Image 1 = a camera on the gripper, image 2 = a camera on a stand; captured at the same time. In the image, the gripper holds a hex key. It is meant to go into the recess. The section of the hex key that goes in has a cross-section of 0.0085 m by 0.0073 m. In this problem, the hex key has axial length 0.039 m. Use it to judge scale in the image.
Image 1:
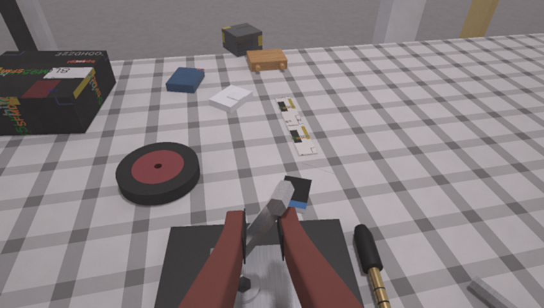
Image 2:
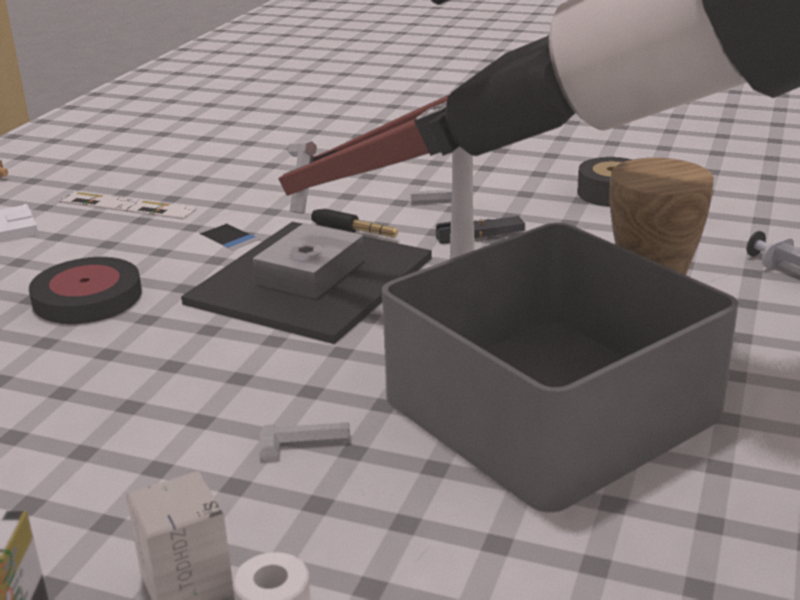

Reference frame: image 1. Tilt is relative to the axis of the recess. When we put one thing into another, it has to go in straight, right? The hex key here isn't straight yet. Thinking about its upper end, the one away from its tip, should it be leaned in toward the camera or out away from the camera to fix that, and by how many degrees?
In toward the camera, 3 degrees.

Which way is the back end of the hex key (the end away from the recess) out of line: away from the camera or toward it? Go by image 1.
Away from the camera

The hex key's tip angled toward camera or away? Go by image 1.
toward

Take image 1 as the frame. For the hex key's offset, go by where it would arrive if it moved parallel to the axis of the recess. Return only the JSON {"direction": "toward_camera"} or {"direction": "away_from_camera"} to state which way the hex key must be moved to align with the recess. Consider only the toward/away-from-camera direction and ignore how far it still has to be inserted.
{"direction": "toward_camera"}

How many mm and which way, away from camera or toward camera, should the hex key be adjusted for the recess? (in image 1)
3 mm toward the camera.

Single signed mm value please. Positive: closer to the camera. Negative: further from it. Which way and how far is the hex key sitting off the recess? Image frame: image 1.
-3

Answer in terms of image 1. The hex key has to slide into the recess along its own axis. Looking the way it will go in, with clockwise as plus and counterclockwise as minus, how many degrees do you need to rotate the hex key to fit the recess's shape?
-23°

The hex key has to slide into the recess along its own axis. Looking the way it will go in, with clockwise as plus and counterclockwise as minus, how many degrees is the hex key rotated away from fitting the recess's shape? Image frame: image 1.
+23°

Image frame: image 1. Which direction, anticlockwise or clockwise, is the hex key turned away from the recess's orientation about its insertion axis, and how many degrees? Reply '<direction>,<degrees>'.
clockwise,23

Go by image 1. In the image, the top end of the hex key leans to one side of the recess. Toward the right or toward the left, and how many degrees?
Toward the right, 31°
